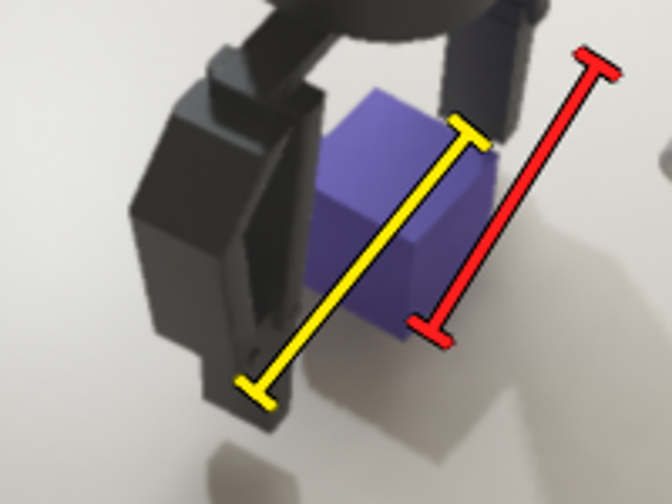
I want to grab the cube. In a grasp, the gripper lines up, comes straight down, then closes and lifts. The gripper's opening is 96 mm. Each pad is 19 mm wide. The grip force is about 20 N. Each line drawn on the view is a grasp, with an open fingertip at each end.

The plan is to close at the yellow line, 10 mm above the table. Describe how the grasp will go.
It's held firmly, and lifts cleanly.
